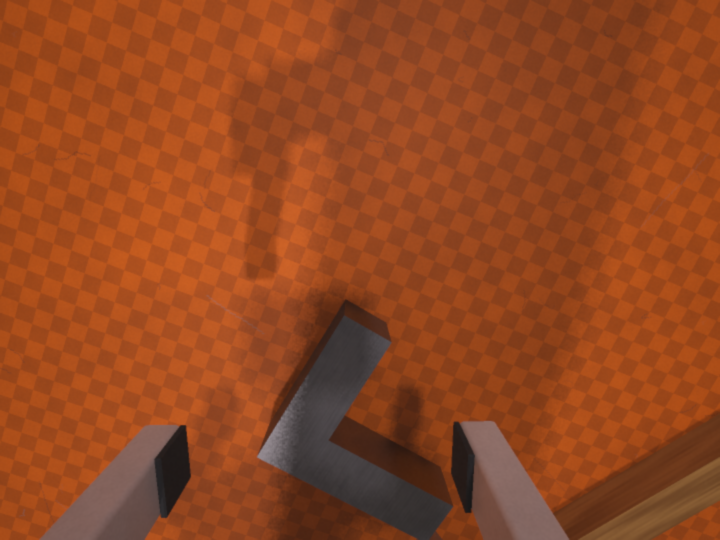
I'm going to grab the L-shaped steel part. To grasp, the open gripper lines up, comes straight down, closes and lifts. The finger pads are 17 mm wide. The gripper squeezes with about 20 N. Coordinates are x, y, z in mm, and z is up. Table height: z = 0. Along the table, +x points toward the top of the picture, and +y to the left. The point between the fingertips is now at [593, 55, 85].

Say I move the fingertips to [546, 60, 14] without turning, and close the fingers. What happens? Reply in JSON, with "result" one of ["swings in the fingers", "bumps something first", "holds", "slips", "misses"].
{"result": "holds"}

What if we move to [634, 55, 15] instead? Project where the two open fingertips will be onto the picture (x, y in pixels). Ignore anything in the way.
[247, 272] and [416, 271]

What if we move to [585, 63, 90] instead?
[154, 488] and [426, 484]

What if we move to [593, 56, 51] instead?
[224, 393] and [427, 391]

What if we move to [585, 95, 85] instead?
[57, 478] and [319, 474]
